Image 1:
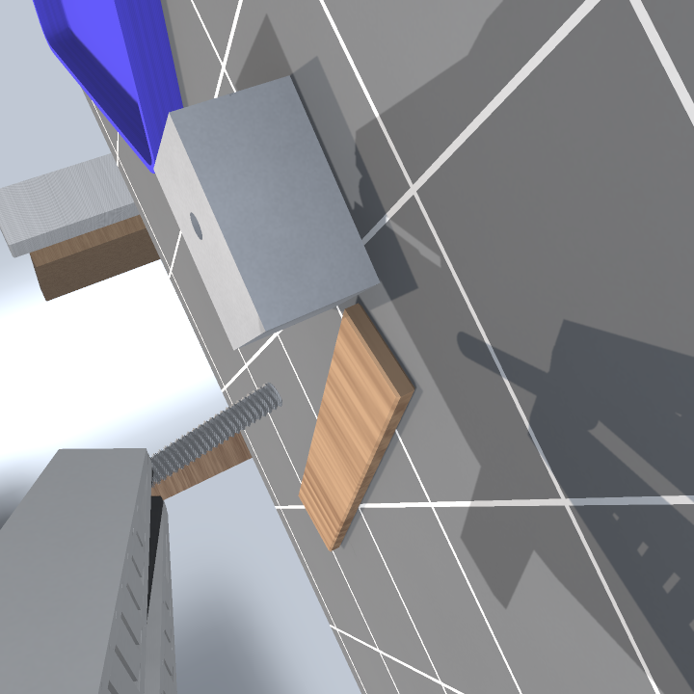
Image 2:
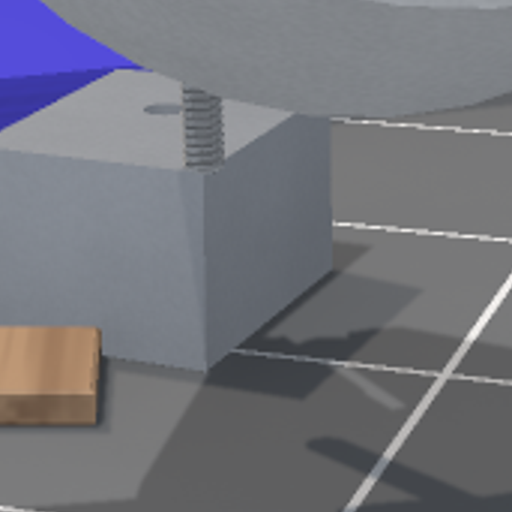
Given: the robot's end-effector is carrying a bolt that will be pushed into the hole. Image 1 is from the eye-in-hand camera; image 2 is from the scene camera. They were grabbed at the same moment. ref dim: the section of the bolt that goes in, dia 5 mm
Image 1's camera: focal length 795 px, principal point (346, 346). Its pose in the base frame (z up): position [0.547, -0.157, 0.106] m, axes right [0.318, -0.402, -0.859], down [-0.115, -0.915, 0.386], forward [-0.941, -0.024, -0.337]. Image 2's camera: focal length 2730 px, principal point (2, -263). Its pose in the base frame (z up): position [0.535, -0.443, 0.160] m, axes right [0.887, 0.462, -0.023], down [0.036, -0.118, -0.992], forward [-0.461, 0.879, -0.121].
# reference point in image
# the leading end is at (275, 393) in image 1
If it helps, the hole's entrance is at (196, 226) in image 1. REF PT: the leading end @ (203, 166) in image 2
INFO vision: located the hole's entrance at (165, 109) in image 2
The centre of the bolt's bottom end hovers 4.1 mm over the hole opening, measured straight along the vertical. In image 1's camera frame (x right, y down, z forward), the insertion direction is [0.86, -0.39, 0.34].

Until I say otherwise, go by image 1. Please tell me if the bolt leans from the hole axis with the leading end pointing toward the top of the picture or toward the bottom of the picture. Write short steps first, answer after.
Leading end at (275, 393)
20 mm back along its center line: (174, 457)
If it were straight, that would be at (166, 442)
The difference has a component of 15.5 px toward the bottom of the picture
At about 6.05 px/mm, that's 15.5 / 6.05 = 2.6 mm
Its rear end leans asin(2.6 / 20) = 7° that way, so its leading end points toward the top of the picture
Answer: up

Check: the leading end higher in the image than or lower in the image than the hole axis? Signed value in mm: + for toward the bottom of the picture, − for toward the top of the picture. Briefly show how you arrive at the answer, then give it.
Leading end at (275, 393), hole at (196, 226)
Gap along the axis ≈ 4.1 mm
Pushed straight in, it lands at (296, 383)
Its miss has a component of 183.0 px toward the bottom of the picture
Scale that way ≈ 5.4 px/mm
Offset = 183.0 / 5.4 = 33.9 mm
Answer: +33.9

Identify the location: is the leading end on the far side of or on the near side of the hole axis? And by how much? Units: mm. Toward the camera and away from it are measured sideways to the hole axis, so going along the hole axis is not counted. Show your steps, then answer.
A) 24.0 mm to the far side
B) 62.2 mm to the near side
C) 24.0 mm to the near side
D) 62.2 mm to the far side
Image 1: leading end at (275, 393), hole at (196, 226)
Image 2: leading end at (203, 166), hole at (165, 109)
Let g be the gap along the axis, d the offset away from image 1's camera, and s the offset downward in image 1
s ≈ 33.9 mm
In image 1 it looks -2.1 mm out along the axis: 0.97 g + 0.22 d - 0.02 s = -2.1
In image 2 it looks 4.3 mm across the axis (right is positive): -0.87 d - 0.49 s = 4.3
Solving: g = 4.0 mm, d = -24.0 mm
Answer: C
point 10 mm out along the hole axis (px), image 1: (148, 243)
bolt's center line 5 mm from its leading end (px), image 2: (202, 125)
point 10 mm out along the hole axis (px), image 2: (164, 33)
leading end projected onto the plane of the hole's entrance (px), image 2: (204, 201)
